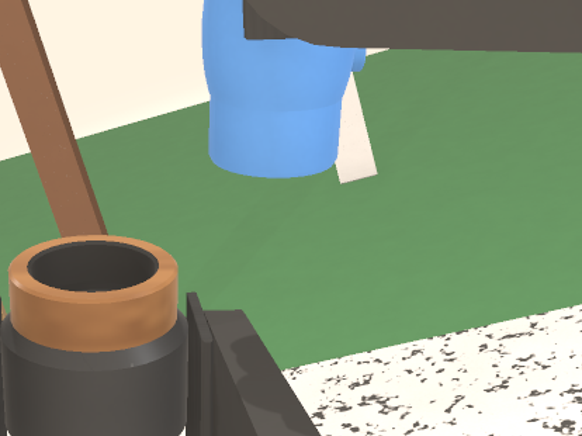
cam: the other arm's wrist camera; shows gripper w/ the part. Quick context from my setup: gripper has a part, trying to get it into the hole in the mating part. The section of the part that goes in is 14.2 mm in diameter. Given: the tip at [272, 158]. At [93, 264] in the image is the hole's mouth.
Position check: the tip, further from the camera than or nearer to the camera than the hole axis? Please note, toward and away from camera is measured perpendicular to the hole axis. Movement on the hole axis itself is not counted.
nearer
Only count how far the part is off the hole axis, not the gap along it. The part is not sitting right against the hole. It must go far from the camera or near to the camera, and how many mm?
Far from the camera, by 11 mm.
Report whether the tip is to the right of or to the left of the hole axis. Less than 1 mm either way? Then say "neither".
right
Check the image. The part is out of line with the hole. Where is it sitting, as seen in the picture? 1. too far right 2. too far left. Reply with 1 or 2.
1
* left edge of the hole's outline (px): [30, 264]
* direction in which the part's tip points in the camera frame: [0.01, 0.91, 0.41]
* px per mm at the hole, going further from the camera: 3.1
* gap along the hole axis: 0.018 m
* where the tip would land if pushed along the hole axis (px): [264, 302]
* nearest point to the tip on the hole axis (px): [90, 130]
